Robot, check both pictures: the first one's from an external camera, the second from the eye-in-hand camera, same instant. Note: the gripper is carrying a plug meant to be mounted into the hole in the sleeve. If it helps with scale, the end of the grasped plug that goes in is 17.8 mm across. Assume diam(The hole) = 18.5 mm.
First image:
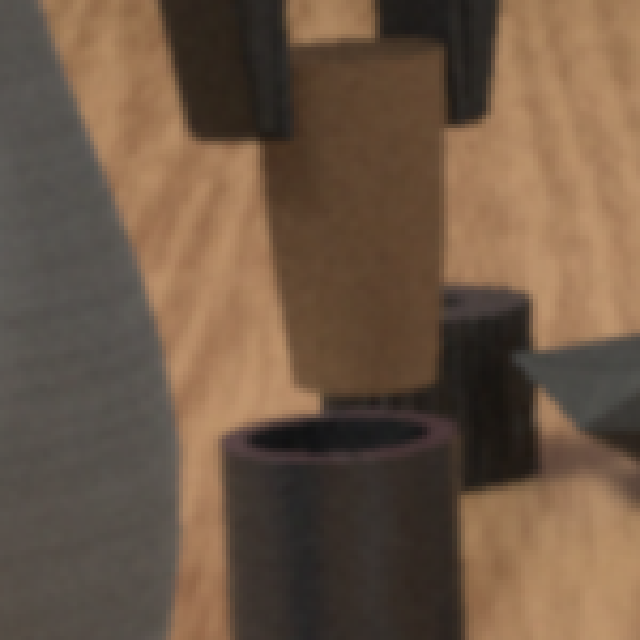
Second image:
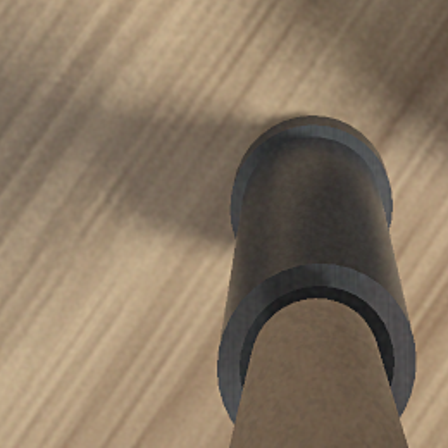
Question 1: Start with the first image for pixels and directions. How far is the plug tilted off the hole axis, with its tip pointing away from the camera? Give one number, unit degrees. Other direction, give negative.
0

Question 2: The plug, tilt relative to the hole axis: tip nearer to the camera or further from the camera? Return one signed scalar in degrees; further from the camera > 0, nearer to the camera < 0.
0

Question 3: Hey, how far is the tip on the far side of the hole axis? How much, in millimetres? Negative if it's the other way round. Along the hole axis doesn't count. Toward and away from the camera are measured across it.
-4

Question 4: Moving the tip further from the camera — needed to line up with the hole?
yes
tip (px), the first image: (365, 380)
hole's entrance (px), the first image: (337, 435)
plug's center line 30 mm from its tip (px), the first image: (349, 78)
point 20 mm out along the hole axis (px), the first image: (327, 236)
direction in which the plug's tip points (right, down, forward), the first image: [0.05, 0.99, 0.09]
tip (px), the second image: (315, 364)
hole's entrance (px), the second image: (317, 364)
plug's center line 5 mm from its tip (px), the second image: (316, 402)
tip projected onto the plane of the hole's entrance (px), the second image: (313, 323)
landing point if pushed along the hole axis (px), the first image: (368, 441)
